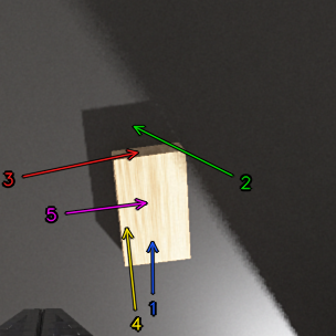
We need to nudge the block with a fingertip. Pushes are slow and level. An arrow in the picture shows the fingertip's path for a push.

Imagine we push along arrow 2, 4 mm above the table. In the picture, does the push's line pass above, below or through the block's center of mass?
Above it

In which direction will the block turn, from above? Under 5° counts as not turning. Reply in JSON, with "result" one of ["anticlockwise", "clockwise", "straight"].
{"result": "anticlockwise"}
